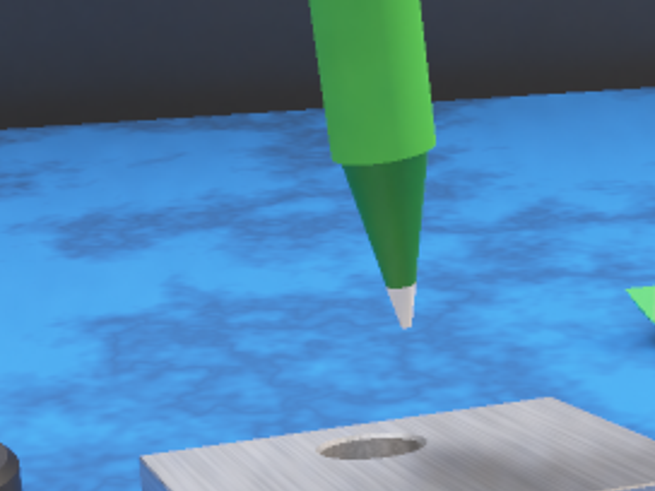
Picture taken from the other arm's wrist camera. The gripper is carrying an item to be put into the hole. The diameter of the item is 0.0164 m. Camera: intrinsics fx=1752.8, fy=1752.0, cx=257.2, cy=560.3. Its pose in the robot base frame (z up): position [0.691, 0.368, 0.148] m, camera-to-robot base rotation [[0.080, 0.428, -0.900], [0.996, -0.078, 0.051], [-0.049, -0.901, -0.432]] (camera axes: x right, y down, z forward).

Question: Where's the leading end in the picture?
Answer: (406, 326)
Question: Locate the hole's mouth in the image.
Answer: (371, 445)
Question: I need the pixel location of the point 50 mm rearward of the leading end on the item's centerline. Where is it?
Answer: (365, 12)
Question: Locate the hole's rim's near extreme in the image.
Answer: (371, 457)
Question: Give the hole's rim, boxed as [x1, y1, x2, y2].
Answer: [320, 433, 423, 458]
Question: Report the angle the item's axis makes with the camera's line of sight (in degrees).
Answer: 72 degrees
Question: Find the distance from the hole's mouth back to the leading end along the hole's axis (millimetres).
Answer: 18.5 mm
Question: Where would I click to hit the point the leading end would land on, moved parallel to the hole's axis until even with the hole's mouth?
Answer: (413, 436)
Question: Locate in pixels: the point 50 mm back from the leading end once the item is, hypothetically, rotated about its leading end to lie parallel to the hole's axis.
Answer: (385, 6)
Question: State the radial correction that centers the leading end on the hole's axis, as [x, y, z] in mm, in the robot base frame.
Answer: [3.2, -7.5, 0.3]
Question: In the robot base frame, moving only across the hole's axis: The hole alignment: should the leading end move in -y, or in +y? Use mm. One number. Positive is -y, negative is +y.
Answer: 7.5
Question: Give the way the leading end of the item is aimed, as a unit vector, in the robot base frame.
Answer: [0.01, 0.11, -0.99]
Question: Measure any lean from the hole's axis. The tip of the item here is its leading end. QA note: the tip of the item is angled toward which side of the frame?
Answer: Right
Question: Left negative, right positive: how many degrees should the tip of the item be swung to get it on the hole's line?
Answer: -4°
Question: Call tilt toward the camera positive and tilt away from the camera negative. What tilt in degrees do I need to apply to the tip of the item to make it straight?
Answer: +9°
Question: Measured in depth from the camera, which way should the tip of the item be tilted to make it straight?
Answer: Toward the camera
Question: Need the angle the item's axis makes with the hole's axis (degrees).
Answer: 9 degrees
